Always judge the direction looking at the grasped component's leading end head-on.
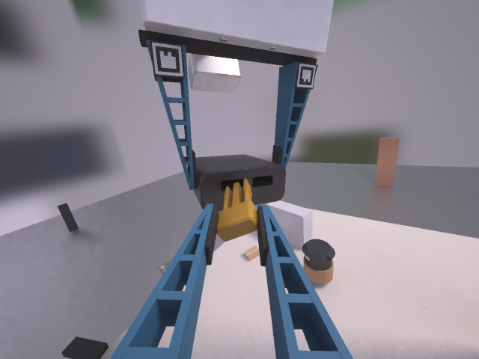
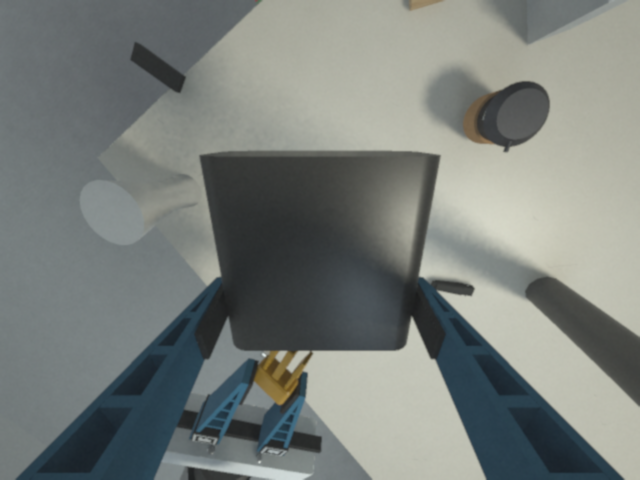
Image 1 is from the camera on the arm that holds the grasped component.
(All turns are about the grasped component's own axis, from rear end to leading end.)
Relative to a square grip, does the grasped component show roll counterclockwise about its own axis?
no

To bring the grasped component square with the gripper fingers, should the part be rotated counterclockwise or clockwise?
counterclockwise
